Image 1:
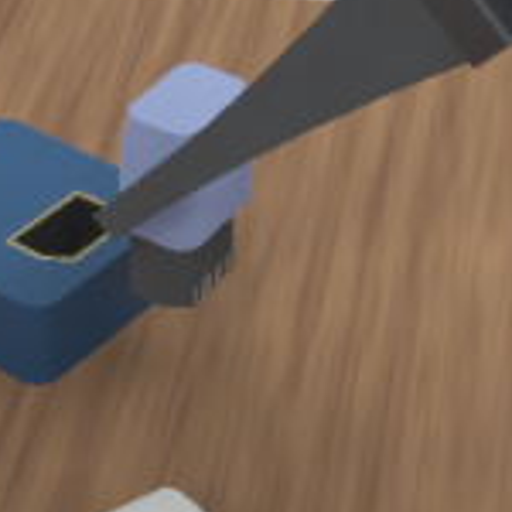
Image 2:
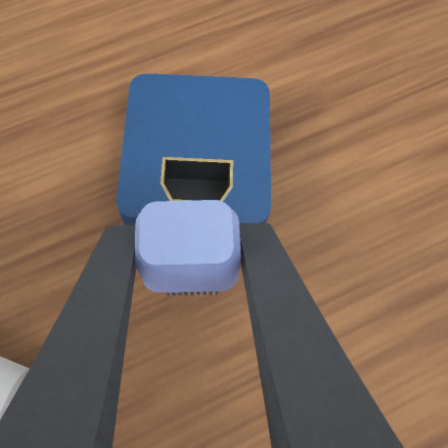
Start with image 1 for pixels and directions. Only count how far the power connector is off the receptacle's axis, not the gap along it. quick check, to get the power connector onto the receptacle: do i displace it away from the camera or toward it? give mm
away from the camera, 14 mm
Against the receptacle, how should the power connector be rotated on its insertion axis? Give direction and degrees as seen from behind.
Clockwise 4.0°
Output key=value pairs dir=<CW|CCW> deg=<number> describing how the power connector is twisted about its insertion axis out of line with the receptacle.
dir=CCW deg=4.0
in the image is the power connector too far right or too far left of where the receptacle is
too far right
